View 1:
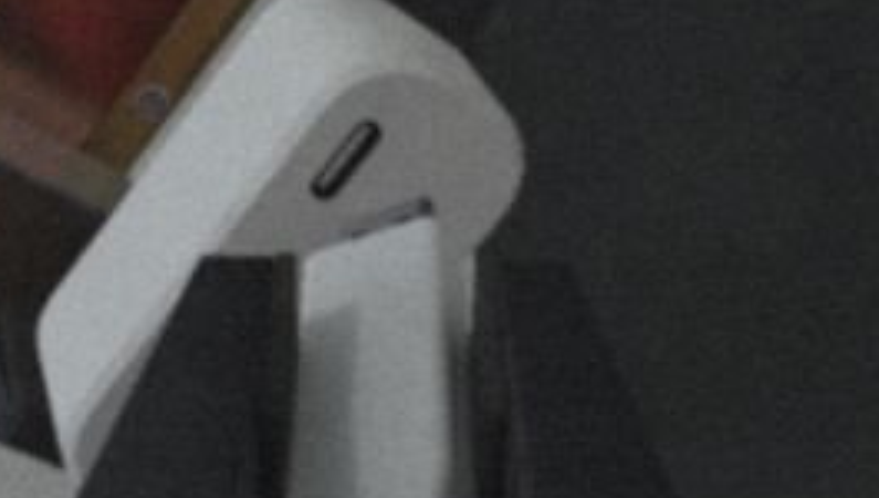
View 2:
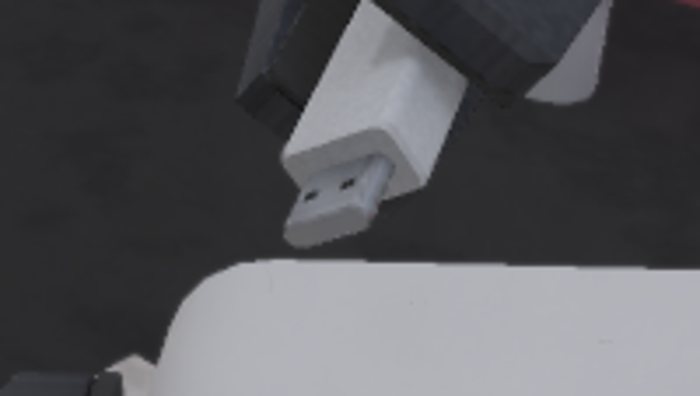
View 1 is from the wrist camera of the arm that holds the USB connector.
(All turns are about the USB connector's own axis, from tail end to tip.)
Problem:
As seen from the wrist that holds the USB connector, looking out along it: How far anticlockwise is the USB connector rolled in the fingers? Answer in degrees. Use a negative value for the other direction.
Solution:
22
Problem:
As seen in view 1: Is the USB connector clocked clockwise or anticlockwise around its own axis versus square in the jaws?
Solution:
anticlockwise
